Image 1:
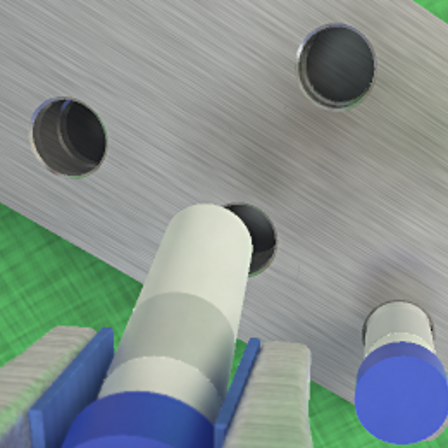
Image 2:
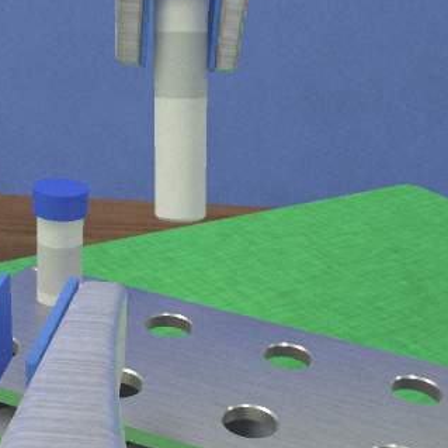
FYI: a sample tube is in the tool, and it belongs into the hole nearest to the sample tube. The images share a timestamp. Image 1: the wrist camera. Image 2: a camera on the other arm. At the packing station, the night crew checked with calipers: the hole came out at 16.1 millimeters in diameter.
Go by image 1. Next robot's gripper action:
Swing the sample tube's back end 3° to the left and 10° toward the top of the picture, pivoting on its tip. Shift the sample tube 1 mm to the left and 9 mm toward the bottom of the picture. Then guide it straight in.
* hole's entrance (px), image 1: (239,240)
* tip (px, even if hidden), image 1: (209,243)
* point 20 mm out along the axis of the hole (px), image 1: (225,261)
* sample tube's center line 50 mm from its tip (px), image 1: (165,393)
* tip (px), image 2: (180,217)
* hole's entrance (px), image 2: (169,324)
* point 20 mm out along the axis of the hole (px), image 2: (174,271)
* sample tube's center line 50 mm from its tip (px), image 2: (180,45)
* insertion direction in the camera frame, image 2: [-0.10, 0.87, 0.49]
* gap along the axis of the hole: 42 mm
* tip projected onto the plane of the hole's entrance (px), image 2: (169,337)
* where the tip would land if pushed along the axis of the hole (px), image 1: (243,201)
